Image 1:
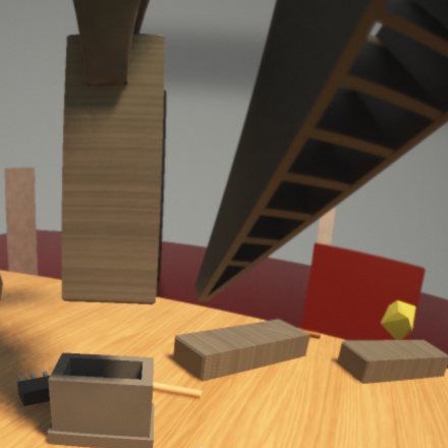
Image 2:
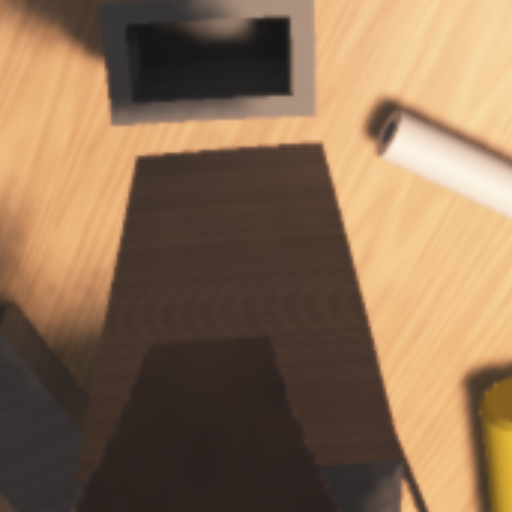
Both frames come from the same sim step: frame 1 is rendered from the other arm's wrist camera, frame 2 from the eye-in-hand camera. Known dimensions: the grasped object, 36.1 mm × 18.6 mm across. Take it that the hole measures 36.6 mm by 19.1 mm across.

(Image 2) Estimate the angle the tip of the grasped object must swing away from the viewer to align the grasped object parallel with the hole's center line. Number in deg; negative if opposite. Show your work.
Tip at [232, 190]
50 mm back along its center line: [236, 307]
If it were straight, that would be at [236, 326]
The difference has a component of 18.6 px toward the viewer
At about 5.35 px/mm, that's 18.6 / 5.35 = 3.5 mm
Its tail end leans asin(3.5 / 50) = 4° that way, so its tip points away from the viewer
=> -4

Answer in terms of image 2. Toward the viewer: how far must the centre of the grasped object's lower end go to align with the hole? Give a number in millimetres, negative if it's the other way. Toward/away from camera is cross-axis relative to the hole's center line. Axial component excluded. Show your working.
Image 2: tip at [232, 190], hole at [210, 59]
Image 1: tip at [110, 298], hole at [103, 368]
Let g be the gap along the axis, d the offset away from image 2's camera, and s the offset to the right in image 2
s ≈ 4.7 mm
In image 2 it looks 25.7 mm out along the axis: 0.32 g + 0.95 d - 0.03 s = 25.7
In image 1 it looks 28.2 mm out along the axis: 0.89 g - 0.45 d - 0.07 s = 28.2
Solving: g = 39.1 mm, d = 14.0 mm
=> 14.0

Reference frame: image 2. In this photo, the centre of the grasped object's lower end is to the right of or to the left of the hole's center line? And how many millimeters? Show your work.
Tip at [232, 190], hole at [210, 59]
Gap along the axis ≈ 39.0 mm
Pushed straight in, it lands at [230, 117]
Its miss has a component of 20.7 px to the right
Scale that way ≈ 4.42 px/mm
Offset = 20.7 / 4.42 = 4.7 mm
=> Right, 4.7 mm

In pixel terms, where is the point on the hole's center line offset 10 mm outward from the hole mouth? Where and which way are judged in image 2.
[209, 74]

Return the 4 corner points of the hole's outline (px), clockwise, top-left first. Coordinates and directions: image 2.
[124, 24], [290, 16], [292, 95], [132, 103]

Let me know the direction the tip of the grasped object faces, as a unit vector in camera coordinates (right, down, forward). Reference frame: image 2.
[0.00, -0.56, 0.83]

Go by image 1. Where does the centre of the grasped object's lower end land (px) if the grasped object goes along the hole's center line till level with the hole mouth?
[109, 382]
